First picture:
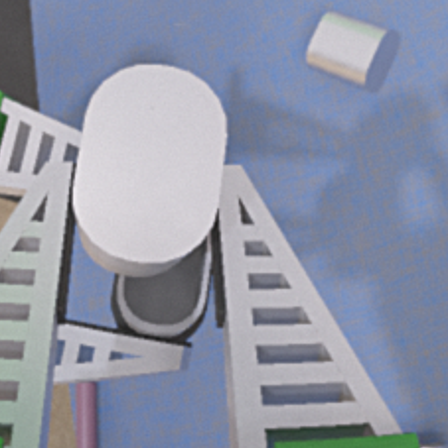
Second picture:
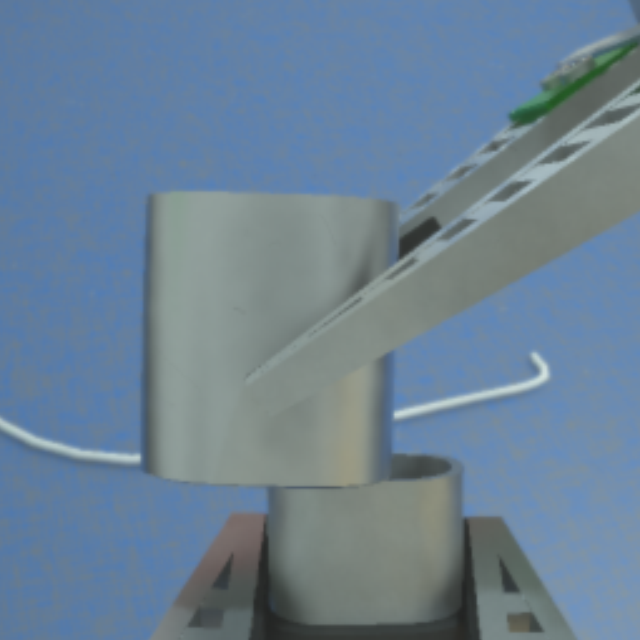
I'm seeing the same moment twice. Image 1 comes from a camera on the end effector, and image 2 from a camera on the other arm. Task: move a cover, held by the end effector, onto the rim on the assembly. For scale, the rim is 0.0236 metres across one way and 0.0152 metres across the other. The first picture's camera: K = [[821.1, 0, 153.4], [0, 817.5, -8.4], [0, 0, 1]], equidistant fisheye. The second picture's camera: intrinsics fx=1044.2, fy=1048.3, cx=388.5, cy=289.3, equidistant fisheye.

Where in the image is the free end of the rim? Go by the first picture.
[165, 266]
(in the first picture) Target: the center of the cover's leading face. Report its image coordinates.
[139, 196]
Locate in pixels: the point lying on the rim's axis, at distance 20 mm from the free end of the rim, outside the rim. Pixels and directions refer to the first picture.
[169, 249]
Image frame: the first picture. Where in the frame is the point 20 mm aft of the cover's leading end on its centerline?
[146, 175]
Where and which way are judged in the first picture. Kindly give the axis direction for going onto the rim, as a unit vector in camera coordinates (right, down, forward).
[-0.02, 0.45, 0.90]
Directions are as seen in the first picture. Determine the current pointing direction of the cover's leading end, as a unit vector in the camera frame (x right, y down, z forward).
[-0.07, 0.40, 0.91]
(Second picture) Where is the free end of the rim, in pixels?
[364, 466]
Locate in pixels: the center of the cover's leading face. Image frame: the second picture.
[265, 471]
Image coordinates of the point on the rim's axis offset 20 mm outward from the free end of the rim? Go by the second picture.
[363, 299]
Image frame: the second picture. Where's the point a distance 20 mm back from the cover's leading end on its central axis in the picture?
[269, 294]
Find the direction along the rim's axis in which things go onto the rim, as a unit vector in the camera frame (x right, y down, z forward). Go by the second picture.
[0.01, 1.00, 0.06]
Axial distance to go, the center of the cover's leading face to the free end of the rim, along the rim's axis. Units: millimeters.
1.0 mm
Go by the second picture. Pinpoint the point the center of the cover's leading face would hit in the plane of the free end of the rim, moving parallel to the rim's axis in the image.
[265, 480]
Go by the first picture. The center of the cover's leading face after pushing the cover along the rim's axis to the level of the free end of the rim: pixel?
[139, 197]
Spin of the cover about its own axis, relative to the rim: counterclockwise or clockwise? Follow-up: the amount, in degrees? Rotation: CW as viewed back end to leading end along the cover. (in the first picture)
1 degree counterclockwise
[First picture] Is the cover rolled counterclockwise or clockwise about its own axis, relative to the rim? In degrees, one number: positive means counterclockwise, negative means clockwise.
1
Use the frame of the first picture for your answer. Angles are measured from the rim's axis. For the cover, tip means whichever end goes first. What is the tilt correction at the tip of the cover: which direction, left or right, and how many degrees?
Right, 3°
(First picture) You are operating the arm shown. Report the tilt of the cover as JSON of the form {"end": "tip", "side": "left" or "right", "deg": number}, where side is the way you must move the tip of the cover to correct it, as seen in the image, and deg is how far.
{"end": "tip", "side": "right", "deg": 3}
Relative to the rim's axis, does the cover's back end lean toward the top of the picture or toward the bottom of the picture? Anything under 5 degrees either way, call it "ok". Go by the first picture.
ok
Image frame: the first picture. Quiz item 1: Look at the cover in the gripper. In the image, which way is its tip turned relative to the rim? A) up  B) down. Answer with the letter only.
A
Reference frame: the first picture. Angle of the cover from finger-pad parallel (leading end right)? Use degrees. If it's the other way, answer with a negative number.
-3
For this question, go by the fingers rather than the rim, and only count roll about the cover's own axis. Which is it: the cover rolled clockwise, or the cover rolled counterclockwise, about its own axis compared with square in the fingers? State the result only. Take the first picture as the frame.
clockwise
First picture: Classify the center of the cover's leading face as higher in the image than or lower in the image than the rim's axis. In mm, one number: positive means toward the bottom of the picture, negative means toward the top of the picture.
-12.3
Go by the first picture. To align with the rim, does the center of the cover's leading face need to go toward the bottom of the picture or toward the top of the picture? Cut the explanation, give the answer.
down
